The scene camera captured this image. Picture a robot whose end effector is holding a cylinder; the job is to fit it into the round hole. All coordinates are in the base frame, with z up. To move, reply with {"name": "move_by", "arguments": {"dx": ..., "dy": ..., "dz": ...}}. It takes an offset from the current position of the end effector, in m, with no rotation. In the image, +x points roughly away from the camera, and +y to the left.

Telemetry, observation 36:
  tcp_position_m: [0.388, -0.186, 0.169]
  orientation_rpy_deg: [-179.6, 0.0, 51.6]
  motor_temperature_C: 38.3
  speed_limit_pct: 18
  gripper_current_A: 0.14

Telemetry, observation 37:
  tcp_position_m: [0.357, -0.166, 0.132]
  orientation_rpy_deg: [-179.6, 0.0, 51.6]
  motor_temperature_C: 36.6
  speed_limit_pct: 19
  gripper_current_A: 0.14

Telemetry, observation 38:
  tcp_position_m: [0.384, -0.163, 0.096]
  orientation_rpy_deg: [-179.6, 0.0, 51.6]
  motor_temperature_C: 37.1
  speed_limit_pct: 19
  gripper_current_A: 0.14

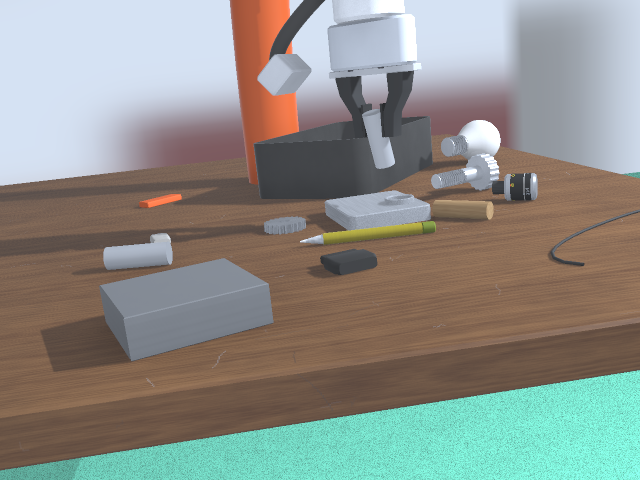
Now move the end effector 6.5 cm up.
{"name": "move_by", "arguments": {"dx": 0.000, "dy": 0.000, "dz": 0.065}}
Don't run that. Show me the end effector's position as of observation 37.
[0.357, -0.166, 0.132]
